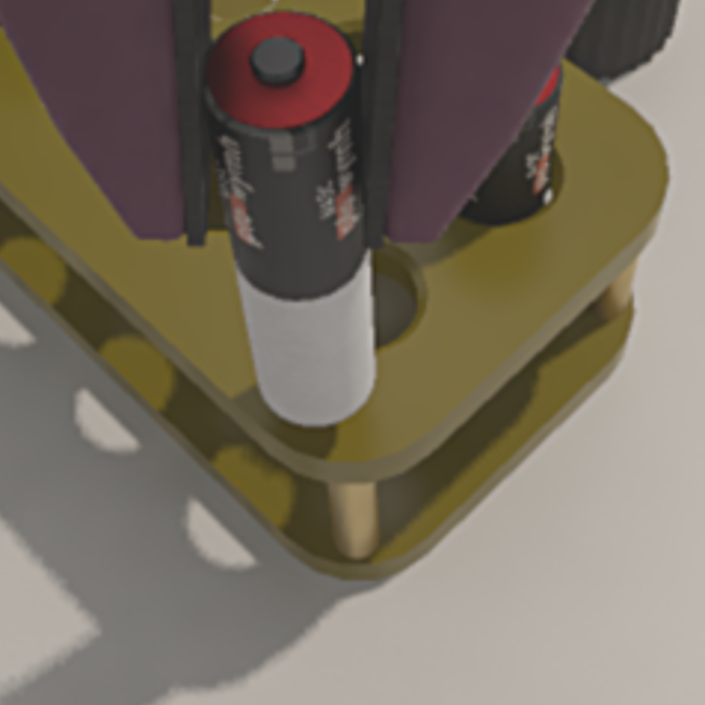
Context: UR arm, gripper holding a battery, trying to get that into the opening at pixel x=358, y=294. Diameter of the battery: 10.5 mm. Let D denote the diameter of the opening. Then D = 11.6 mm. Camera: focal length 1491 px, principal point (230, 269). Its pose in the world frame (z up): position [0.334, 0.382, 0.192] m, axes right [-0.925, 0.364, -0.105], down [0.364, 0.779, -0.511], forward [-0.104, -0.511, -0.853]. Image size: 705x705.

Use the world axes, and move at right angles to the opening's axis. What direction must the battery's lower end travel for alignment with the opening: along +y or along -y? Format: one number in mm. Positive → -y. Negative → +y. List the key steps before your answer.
Move right ≈ 4.6 mm, along [-0.95, 0.33, 0.00]
Move to the far side ≈ 11.3 mm, along [-0.33, -0.95, 0.00]
y: 4.6 × 0.33 + 11.3 × -0.95 = -9.2 mm
Answer: 9.2

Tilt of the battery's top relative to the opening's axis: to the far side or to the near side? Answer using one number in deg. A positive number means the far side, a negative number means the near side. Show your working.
If it were straight, the battery would be seen about 27° from end-on
It's seen about 27° from end-on
Its top leans 27 - 27 = 0°
Answer: 0

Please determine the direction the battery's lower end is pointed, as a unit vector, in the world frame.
[0.00, 0.00, -1.00]

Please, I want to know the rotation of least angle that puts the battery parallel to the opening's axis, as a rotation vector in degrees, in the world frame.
[0, 0, 0]

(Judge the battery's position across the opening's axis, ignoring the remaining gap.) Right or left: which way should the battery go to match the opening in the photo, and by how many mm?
Right, 4.6 mm

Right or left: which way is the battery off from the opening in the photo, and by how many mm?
Left, 4.6 mm

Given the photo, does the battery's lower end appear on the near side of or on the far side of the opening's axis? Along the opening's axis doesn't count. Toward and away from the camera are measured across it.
near side

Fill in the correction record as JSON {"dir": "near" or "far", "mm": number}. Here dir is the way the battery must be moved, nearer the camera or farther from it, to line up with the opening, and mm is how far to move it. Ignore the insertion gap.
{"dir": "far", "mm": 11.3}

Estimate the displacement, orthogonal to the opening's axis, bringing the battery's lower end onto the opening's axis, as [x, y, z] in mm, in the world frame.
[-8.1, -9.2, 0.0]
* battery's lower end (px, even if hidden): (316, 374)
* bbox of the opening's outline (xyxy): [299, 244, 418, 346]
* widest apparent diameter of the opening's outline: 119 px
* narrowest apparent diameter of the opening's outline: 102 px
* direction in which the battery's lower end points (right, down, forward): [0.10, 0.51, 0.85]
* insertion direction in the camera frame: [0.10, 0.51, 0.85]
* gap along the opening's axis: 6.1 mm
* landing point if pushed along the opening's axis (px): (319, 403)
